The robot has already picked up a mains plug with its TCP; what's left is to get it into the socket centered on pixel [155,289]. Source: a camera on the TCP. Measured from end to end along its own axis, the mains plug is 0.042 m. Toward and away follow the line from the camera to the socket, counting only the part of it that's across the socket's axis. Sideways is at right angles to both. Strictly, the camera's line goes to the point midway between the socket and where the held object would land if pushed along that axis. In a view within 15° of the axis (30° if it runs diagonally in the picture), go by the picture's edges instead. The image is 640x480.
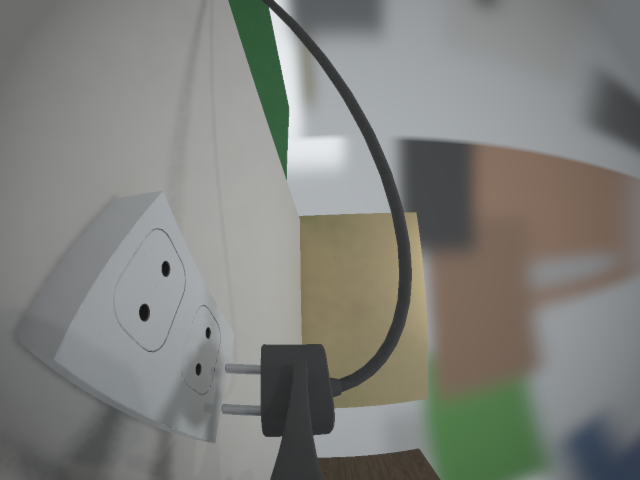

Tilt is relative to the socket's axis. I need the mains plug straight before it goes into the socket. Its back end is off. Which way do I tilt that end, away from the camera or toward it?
Toward the camera.

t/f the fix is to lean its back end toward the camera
true

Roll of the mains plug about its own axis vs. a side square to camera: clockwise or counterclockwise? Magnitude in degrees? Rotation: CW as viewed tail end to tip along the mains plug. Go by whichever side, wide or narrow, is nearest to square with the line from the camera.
22° clockwise

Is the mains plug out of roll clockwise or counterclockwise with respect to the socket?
clockwise

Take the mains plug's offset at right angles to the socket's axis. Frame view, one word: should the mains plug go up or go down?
up

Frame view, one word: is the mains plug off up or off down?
down

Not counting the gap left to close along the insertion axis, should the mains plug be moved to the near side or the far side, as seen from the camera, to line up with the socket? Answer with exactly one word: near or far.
near

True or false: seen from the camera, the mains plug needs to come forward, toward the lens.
True

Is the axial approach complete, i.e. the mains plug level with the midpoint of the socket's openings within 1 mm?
no

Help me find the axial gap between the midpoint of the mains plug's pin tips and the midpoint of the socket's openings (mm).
12.8

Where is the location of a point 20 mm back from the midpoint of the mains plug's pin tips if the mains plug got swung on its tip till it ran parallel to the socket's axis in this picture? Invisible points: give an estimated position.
(271, 392)

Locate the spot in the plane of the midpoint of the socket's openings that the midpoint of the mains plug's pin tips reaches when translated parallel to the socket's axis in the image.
(196, 383)
